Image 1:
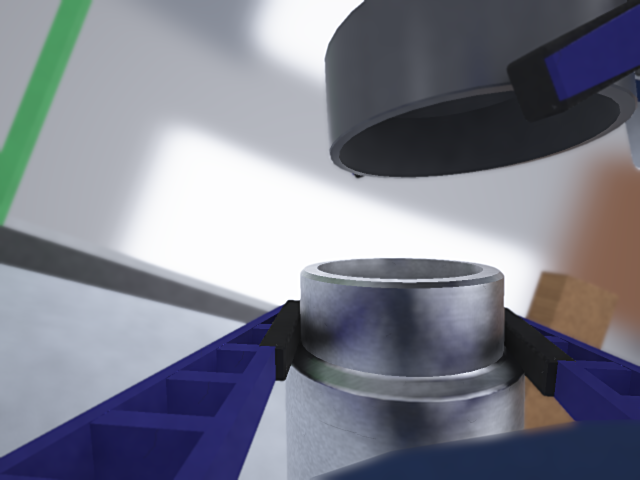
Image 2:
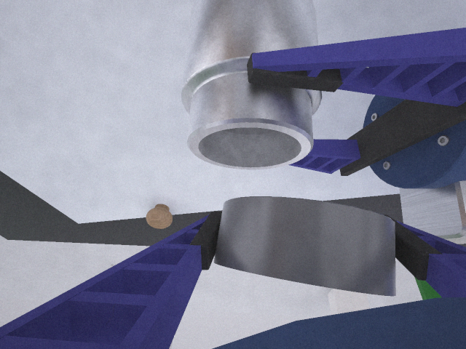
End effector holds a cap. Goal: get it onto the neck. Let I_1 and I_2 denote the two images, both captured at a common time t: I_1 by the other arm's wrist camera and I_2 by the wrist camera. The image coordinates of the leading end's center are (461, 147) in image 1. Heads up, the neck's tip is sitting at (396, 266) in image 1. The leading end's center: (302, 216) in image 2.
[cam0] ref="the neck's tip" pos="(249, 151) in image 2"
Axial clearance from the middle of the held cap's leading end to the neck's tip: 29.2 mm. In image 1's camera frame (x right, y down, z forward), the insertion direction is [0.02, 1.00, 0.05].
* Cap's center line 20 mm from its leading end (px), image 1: (455, 62)
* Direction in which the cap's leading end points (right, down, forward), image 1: [0.05, 1.00, -0.06]
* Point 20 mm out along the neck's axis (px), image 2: (248, 195)
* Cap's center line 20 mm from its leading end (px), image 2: (297, 271)
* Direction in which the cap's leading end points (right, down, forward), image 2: [0.16, -0.95, 0.28]
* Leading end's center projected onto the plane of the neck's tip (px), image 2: (299, 145)
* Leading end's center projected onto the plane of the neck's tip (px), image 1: (460, 275)

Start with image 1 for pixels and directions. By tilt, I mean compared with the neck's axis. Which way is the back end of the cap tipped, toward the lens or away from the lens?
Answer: Away from the lens

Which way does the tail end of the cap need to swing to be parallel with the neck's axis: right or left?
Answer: Right

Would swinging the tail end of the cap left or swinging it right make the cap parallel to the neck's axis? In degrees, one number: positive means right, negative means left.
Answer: +4

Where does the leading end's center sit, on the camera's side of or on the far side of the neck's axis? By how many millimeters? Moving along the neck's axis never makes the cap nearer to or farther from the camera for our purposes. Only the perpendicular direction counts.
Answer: Camera's side, 15.0 mm

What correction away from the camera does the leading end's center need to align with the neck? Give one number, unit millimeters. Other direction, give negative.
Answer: +15.0

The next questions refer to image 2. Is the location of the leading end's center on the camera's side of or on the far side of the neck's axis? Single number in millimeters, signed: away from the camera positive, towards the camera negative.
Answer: -5.1
